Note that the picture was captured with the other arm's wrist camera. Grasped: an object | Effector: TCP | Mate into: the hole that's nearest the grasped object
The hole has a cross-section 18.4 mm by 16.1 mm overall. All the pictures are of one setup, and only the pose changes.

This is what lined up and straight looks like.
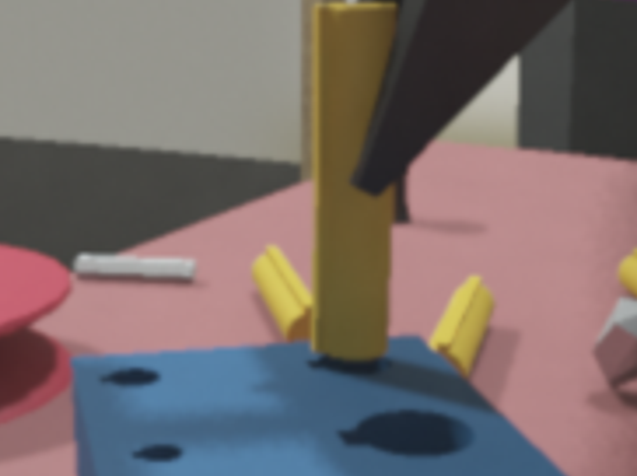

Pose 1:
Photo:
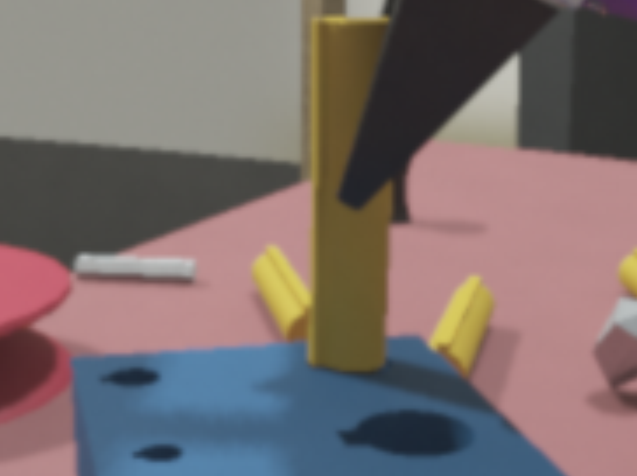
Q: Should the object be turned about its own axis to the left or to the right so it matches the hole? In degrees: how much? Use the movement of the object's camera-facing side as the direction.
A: 0 degrees

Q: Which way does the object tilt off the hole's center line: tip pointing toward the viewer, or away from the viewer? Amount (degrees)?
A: 0 degrees

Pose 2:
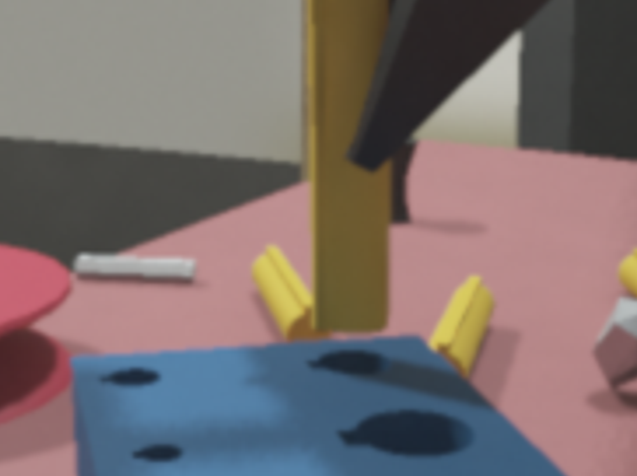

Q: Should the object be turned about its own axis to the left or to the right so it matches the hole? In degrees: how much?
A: 0 degrees

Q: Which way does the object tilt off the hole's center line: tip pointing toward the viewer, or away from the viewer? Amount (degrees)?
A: Toward, 4 degrees

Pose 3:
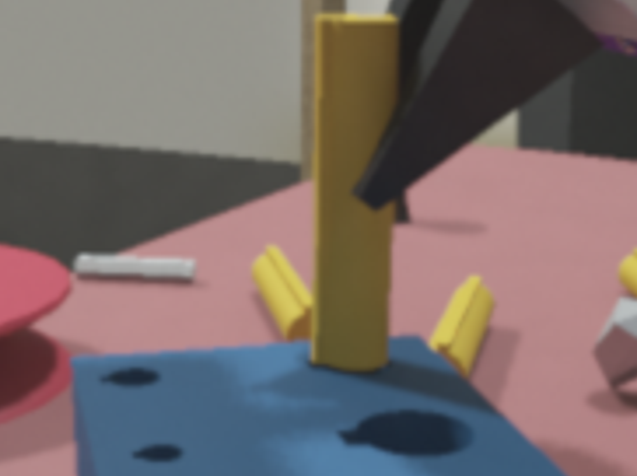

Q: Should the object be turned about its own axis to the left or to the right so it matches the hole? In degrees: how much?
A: 0 degrees

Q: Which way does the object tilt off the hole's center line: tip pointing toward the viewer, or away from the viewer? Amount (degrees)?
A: 0 degrees
